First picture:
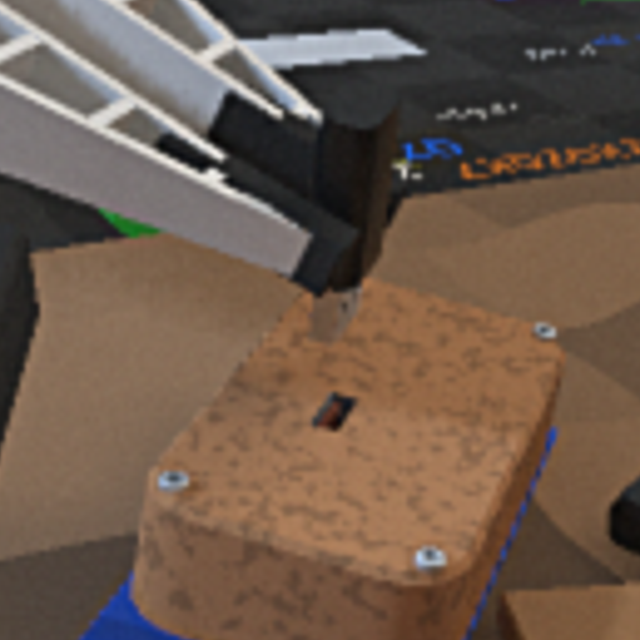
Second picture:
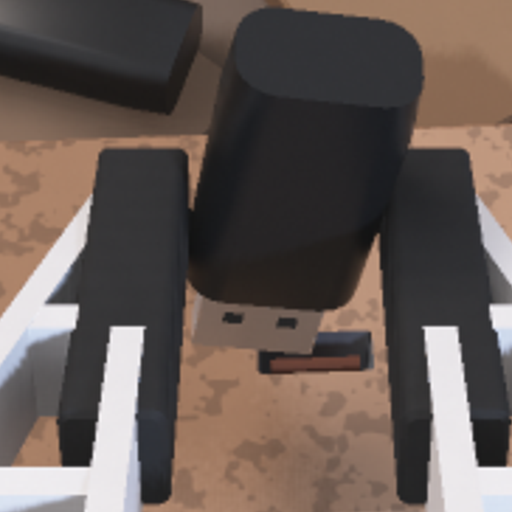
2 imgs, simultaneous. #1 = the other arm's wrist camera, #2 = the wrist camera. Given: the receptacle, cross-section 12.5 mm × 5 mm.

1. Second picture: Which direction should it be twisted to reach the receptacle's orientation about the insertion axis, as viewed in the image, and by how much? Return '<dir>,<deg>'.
counterclockwise,2.6

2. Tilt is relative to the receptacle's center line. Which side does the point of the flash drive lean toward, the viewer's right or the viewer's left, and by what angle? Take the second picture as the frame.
The viewer's left, 9.5°

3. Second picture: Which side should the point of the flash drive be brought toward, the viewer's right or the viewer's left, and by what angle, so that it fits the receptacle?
The viewer's right, 9.5°

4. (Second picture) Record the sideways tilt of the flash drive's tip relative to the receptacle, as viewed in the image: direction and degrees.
Left, 9.5°

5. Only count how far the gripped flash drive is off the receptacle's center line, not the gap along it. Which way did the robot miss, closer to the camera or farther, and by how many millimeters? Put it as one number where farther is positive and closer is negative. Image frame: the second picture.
-4.6 mm

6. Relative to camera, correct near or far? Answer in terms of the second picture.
Far

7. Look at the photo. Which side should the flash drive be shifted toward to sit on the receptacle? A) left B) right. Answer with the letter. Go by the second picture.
B

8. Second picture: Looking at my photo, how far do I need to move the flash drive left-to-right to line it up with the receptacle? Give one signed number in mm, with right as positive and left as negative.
+6.6 mm
